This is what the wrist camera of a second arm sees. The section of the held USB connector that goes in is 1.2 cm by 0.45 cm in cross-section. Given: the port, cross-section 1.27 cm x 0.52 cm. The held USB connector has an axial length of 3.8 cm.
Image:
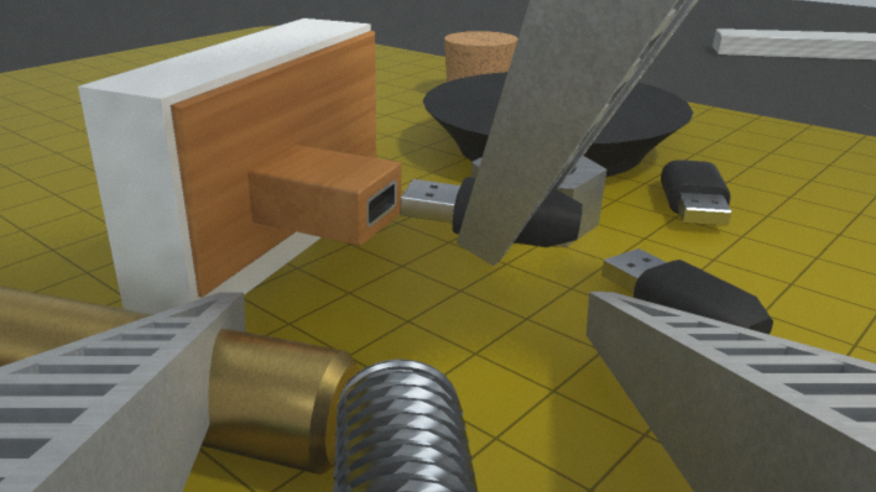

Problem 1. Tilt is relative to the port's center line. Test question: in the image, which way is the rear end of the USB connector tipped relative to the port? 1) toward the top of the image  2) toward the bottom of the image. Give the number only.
1
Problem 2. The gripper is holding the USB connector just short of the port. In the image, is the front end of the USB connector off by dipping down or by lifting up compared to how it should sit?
down
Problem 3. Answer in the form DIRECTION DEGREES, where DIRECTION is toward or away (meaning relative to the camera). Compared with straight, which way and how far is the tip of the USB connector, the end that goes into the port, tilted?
toward 13.0
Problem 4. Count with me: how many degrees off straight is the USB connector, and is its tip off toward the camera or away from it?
13.0 degrees, toward the camera.
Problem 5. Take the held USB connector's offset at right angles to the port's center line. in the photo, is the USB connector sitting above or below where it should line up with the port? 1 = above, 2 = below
1
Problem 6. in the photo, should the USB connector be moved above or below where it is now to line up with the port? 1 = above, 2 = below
2
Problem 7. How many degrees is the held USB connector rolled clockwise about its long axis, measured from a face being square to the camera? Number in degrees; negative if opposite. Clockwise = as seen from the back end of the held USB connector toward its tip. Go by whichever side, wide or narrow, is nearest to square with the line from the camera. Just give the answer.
-21.7
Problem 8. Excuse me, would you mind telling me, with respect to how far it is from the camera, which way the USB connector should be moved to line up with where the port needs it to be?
Nearer the camera
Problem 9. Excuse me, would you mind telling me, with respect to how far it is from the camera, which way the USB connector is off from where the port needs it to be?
Too far from the camera
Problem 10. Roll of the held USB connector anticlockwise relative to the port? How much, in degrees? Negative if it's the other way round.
-2.1
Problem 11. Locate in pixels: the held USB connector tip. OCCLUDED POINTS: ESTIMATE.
x=406, y=196
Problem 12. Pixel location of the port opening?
x=382, y=203
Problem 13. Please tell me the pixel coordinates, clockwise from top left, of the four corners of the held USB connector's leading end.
x=412, y=178, x=411, y=196, x=399, y=215, x=400, y=196
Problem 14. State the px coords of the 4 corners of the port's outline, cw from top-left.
x=368, y=202, x=394, y=182, x=394, y=204, x=368, y=224
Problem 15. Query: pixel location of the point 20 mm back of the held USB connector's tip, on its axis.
x=494, y=209
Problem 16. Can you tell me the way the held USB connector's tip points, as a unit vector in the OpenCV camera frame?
[-0.97, -0.16, 0.20]
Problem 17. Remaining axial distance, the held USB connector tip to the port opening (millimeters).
4 mm
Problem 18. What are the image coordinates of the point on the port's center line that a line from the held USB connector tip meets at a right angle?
x=398, y=206
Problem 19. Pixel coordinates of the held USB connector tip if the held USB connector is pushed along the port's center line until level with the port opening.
x=389, y=193
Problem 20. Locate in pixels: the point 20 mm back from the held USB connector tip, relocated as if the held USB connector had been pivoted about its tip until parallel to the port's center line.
x=490, y=212
